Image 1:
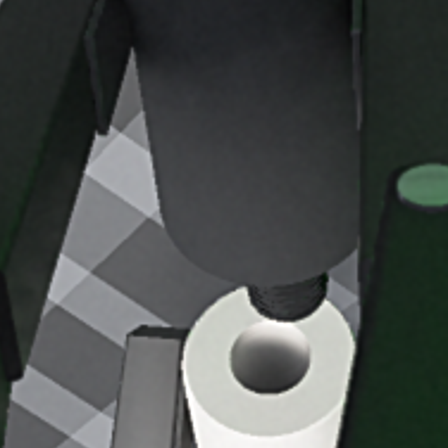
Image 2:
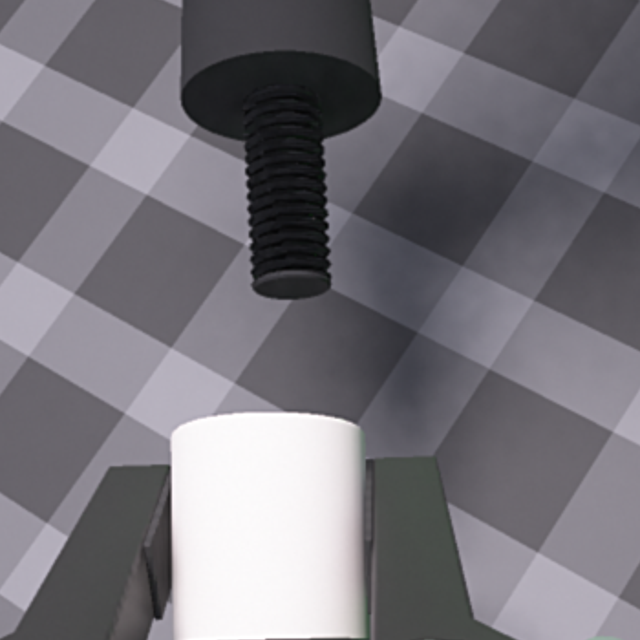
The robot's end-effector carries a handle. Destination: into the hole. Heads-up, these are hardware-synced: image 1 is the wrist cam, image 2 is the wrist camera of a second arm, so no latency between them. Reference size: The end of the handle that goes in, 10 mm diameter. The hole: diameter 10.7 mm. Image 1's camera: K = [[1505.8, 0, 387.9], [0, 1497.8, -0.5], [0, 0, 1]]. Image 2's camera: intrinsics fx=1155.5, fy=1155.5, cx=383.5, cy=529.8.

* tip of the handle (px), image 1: (288, 287)
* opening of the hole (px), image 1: (270, 357)
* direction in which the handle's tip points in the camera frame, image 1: [0.02, 0.63, 0.78]
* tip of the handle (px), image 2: (292, 288)
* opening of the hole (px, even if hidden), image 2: (268, 434)
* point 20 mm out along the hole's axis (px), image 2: (266, 271)
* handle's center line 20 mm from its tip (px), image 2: (283, 129)
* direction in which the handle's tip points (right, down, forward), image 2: [0.06, 0.99, -0.09]
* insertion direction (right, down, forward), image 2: [0.03, 0.99, -0.13]
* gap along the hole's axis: 17.9 mm
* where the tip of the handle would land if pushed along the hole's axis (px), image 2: (294, 433)
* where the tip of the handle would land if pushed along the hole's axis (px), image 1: (294, 357)

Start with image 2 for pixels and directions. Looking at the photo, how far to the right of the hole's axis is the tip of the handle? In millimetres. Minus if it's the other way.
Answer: 3.1

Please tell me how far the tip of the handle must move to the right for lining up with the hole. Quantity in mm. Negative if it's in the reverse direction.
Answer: -3.1

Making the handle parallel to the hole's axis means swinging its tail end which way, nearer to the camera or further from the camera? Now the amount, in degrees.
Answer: further, 2°

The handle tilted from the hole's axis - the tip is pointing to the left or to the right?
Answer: right

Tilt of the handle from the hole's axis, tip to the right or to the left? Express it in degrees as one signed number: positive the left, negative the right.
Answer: -2

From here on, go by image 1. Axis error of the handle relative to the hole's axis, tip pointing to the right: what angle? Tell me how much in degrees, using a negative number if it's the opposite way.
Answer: 2

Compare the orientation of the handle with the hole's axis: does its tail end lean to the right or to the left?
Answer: left
